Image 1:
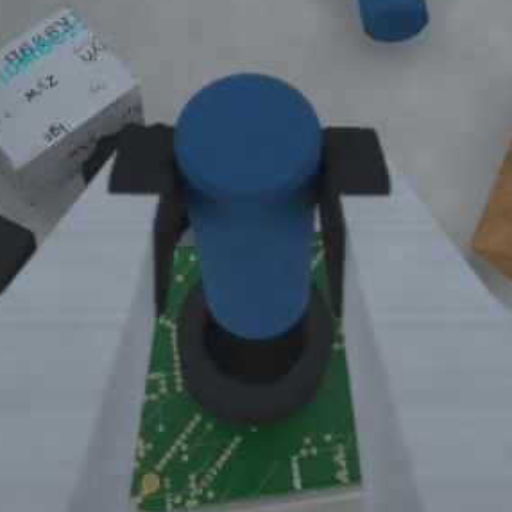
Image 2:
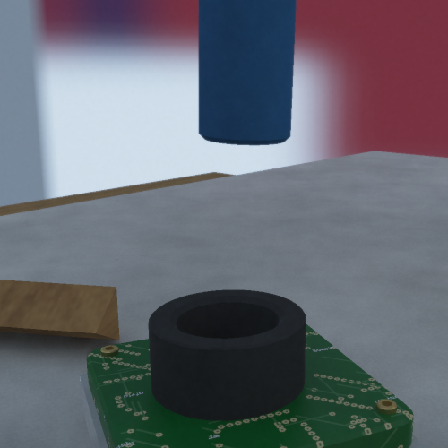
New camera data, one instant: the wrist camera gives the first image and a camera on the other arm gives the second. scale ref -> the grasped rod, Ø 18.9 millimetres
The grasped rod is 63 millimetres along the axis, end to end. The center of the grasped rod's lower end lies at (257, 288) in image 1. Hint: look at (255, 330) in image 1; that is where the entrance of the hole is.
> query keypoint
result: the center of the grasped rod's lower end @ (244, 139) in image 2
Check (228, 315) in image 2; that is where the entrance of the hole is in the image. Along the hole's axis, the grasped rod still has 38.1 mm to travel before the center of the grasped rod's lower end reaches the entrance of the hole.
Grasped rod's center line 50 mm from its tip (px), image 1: (250, 175)
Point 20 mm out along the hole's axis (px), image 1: (257, 299)
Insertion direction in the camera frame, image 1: [-0.06, 0.51, 0.86]
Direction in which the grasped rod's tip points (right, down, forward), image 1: [-0.02, 0.50, 0.87]
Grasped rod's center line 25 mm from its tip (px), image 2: (247, 11)
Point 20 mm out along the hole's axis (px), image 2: (226, 225)
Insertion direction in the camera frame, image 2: [-0.01, 0.97, 0.23]
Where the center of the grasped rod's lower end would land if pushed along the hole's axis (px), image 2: (246, 313)
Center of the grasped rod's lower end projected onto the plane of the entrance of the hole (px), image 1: (254, 348)
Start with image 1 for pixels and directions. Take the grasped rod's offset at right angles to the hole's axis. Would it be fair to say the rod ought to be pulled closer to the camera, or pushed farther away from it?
pushed
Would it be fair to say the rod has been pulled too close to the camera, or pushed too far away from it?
pulled
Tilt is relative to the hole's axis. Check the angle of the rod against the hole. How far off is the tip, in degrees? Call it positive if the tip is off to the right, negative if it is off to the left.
+2°
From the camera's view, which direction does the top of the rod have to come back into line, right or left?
Right
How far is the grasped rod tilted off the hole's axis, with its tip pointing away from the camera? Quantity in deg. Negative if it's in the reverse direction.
1
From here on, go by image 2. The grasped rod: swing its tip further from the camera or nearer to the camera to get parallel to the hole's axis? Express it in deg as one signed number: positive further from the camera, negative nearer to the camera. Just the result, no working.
-2
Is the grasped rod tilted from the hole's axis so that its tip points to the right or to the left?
Left
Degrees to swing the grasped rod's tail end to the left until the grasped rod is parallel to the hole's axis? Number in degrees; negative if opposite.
2
